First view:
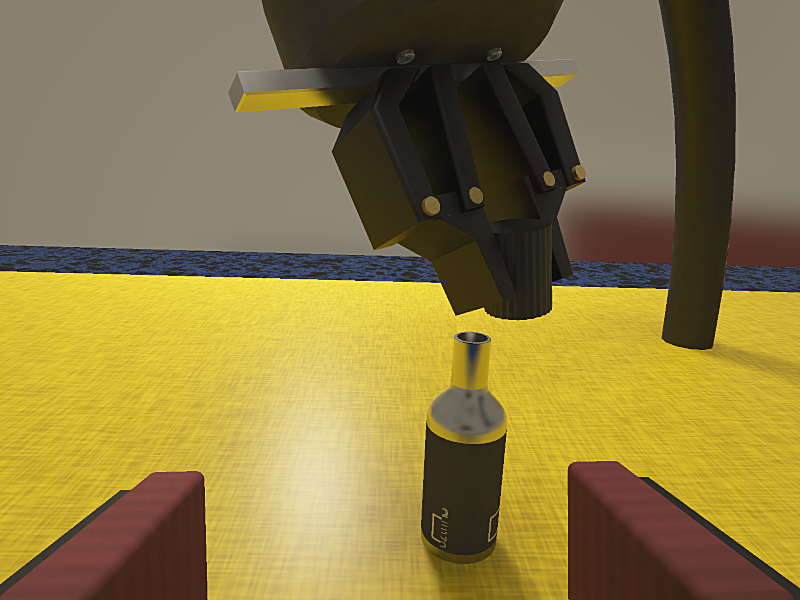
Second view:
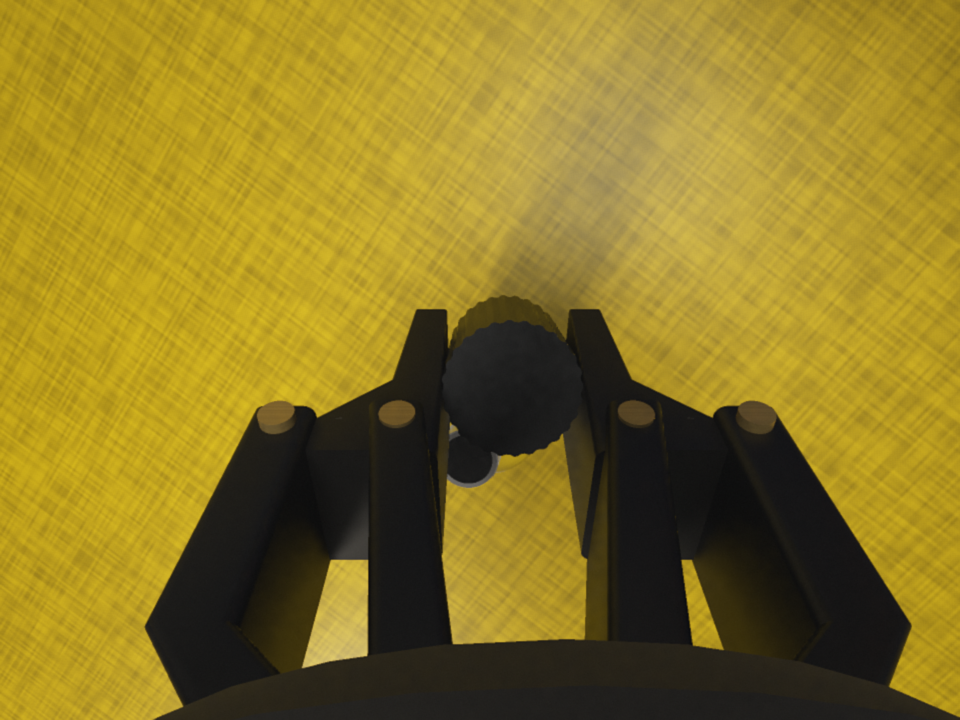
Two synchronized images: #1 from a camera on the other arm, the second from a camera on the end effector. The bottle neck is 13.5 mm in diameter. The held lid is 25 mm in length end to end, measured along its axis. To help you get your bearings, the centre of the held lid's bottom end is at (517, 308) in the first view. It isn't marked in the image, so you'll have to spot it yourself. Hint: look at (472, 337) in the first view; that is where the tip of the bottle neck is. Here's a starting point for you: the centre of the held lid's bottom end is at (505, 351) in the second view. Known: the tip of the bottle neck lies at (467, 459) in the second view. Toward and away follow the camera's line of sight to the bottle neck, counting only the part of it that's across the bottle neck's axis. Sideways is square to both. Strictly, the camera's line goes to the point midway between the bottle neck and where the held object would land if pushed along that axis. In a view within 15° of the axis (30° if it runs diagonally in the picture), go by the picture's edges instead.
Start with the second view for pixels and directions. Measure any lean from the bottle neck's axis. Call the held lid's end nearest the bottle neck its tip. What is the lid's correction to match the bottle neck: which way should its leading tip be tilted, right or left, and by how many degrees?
Right, 8 degrees

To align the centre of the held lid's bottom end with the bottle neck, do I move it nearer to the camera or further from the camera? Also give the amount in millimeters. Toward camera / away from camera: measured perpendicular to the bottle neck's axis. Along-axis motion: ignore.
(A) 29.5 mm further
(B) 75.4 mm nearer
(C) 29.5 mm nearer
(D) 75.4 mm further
A

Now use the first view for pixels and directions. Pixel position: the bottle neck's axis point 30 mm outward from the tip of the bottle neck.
(478, 254)

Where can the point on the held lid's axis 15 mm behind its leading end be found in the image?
(516, 259)

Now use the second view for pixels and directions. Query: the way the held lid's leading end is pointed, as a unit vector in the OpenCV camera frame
[0.00, -0.23, 0.97]

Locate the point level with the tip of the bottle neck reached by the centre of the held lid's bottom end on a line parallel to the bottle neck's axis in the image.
(515, 333)

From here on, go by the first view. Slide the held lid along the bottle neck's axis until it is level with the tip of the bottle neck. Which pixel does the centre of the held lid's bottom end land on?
(512, 368)

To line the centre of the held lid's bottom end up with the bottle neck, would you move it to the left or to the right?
left
